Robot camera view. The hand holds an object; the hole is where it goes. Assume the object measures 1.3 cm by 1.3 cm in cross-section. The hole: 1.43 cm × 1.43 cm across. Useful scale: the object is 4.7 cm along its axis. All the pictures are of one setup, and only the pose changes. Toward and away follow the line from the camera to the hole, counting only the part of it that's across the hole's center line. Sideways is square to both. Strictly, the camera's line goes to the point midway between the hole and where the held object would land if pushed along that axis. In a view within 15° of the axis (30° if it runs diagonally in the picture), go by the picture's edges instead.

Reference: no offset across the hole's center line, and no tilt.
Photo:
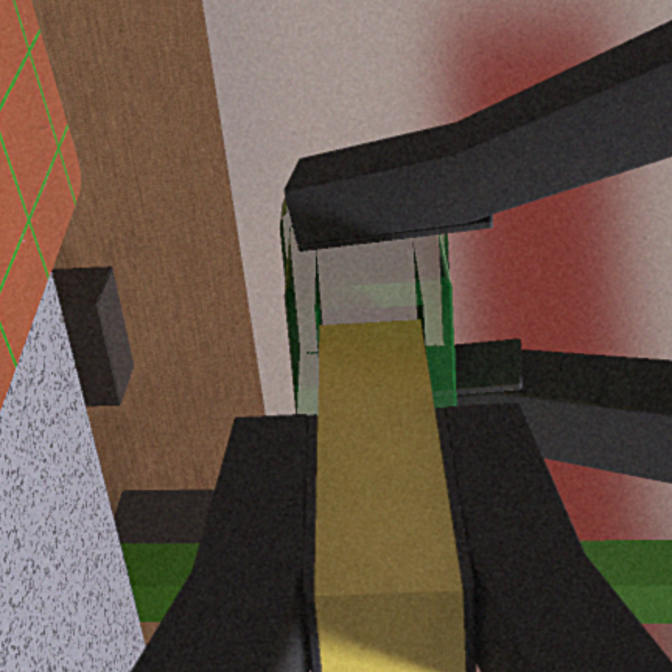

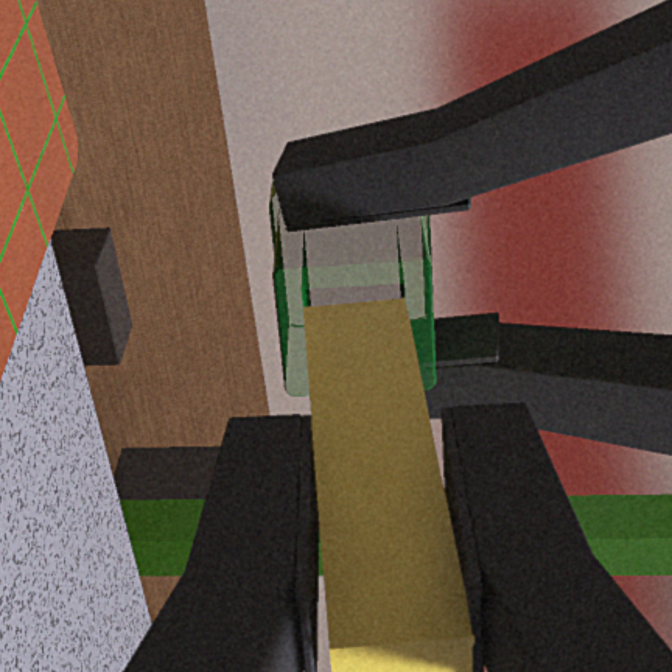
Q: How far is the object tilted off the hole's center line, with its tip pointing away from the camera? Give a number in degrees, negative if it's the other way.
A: -9
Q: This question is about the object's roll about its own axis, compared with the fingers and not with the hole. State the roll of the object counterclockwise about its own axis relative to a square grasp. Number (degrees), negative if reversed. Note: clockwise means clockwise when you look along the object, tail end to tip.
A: 0
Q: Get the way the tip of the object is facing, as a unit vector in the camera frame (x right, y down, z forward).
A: [-0.03, -0.53, 0.85]

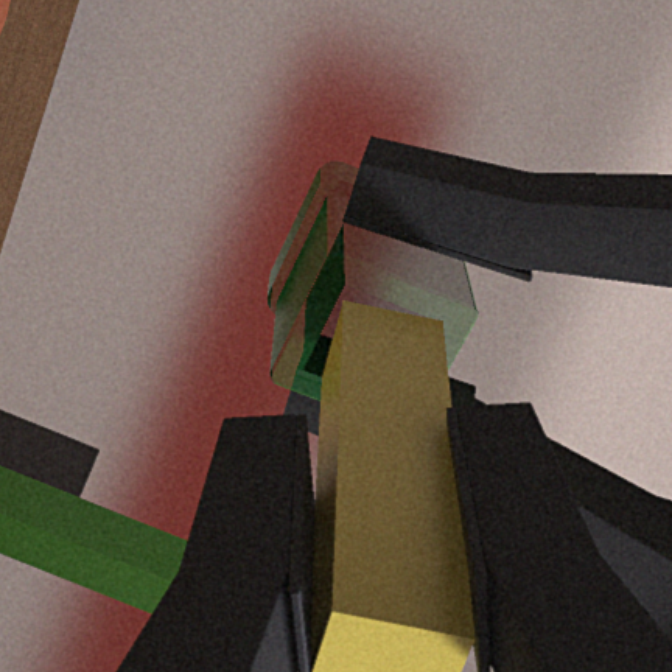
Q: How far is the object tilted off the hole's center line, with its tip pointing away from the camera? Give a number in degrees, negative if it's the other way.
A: -6
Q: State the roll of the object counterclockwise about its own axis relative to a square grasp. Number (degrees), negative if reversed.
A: -16
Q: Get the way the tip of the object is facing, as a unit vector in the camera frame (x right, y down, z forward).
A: [0.07, -0.47, 0.88]

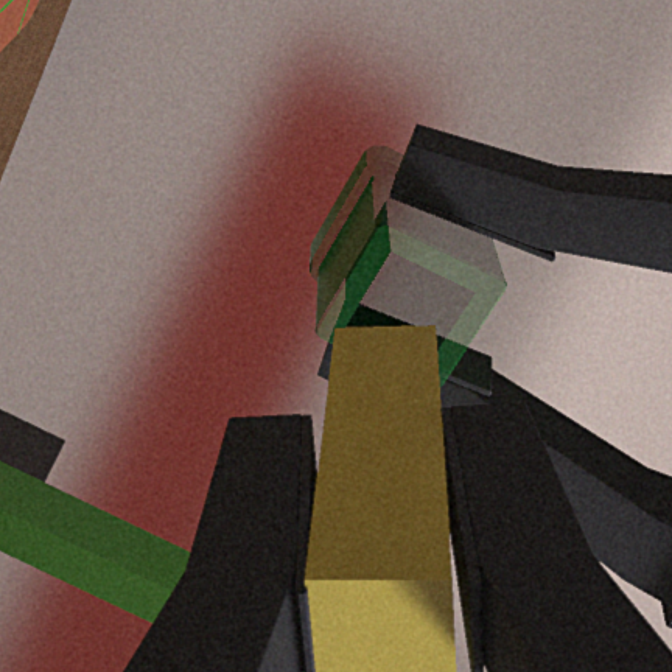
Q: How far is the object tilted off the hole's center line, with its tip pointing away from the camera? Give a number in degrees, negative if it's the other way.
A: 2
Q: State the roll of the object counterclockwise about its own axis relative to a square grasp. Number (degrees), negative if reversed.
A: 0
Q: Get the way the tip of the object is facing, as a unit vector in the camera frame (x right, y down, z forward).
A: [0.10, -0.32, 0.94]

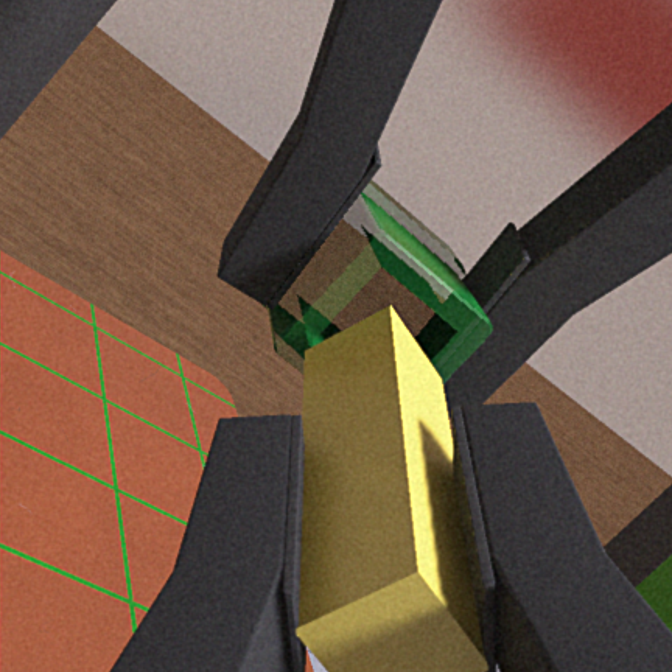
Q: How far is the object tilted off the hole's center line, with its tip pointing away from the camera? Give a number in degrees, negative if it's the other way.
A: -5
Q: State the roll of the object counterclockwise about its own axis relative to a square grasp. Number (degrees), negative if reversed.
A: 28
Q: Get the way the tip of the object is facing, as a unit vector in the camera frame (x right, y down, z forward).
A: [0.04, -0.36, 0.93]

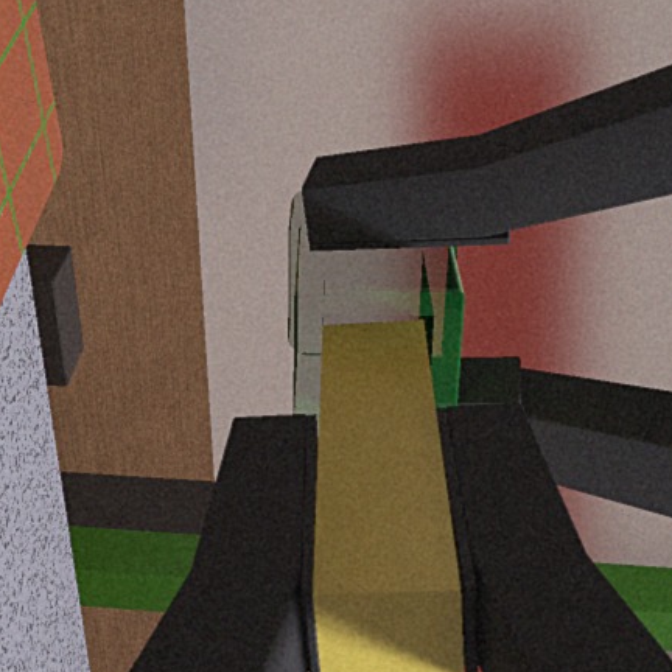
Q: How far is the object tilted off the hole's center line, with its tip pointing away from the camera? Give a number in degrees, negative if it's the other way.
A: 0
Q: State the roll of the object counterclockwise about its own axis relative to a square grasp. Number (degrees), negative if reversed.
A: 0
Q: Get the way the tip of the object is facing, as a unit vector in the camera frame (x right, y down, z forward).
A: [0.05, -0.36, 0.93]

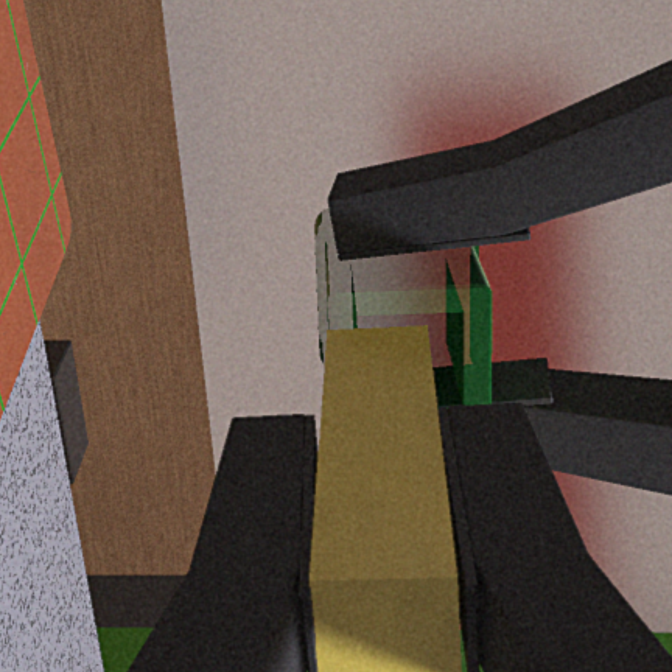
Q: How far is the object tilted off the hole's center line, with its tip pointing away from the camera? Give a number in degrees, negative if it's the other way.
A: -1
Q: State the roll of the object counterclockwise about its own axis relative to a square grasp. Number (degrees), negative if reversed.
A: 0
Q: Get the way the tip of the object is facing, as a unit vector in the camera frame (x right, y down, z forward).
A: [0.07, -0.32, 0.95]

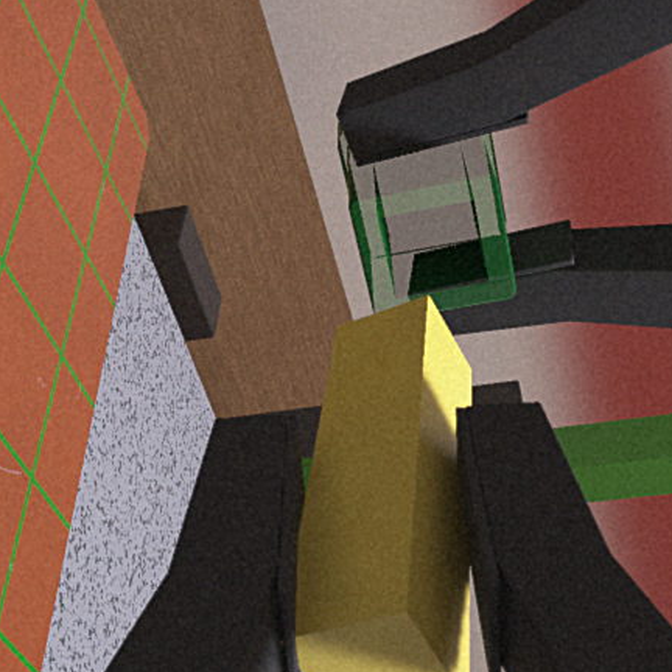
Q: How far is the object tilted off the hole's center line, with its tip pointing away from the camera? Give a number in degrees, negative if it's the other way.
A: -2
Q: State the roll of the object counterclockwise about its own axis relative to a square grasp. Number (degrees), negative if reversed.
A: 24
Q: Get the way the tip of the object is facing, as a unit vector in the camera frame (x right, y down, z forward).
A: [0.16, -0.48, 0.86]
